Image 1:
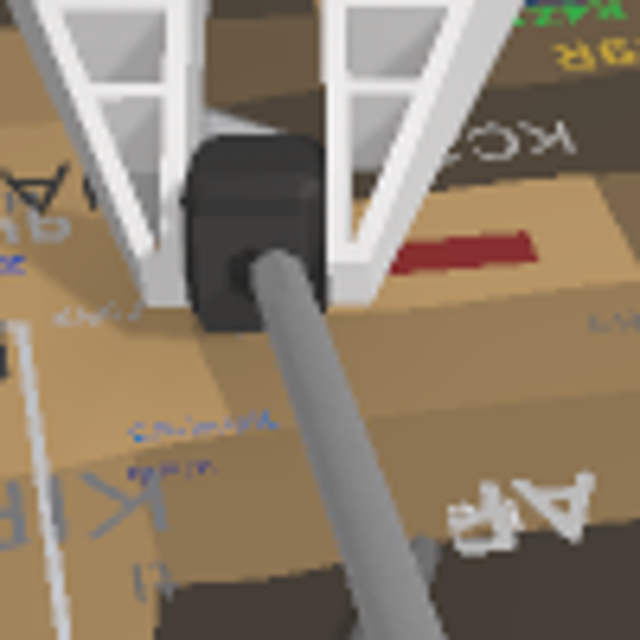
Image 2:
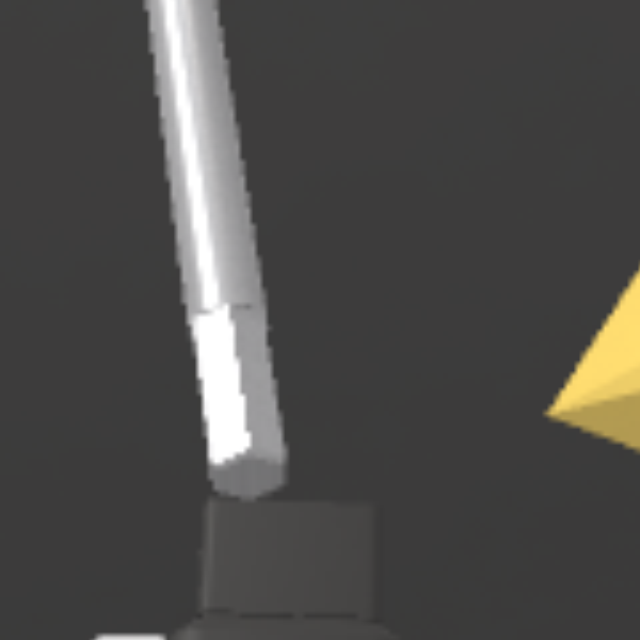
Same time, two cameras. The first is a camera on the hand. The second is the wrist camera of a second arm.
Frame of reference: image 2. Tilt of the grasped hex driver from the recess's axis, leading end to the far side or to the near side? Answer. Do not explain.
near side
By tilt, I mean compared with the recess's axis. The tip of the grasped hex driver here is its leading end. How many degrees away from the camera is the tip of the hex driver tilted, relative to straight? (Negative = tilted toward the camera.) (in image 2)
-5°
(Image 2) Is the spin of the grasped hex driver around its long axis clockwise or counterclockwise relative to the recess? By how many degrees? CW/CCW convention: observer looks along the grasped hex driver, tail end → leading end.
Unclear from this view: somewhere between 20° clockwise and 9° counterclockwise. A closer look or another angle would help.
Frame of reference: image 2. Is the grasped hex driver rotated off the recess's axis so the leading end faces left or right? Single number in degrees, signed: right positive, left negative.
9
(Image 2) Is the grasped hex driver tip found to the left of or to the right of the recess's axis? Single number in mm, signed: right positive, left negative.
-2.2
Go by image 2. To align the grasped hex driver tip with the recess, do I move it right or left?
right
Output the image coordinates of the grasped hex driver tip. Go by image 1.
(276, 273)
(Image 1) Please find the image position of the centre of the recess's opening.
(251, 275)
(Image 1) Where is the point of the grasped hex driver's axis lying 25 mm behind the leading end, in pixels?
(320, 398)
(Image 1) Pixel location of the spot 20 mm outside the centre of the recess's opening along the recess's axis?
(236, 349)
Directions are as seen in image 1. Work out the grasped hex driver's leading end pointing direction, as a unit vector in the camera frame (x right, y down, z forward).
[-0.25, -0.52, 0.82]
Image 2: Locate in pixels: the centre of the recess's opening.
(291, 549)
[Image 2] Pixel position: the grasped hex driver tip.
(250, 478)
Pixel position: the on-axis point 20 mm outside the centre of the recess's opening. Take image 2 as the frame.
(303, 235)
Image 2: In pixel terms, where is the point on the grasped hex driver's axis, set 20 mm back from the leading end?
(209, 197)
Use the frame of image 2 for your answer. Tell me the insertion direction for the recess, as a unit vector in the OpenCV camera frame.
[-0.05, 0.79, -0.61]
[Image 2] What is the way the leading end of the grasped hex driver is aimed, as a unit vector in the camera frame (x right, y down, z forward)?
[0.11, 0.73, -0.68]
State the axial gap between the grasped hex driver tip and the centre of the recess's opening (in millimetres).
3.5 mm
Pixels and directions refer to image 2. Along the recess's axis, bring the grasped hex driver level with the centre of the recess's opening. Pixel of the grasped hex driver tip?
(246, 537)
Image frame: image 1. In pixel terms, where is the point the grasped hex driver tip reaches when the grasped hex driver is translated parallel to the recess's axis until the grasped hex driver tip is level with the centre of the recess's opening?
(278, 262)
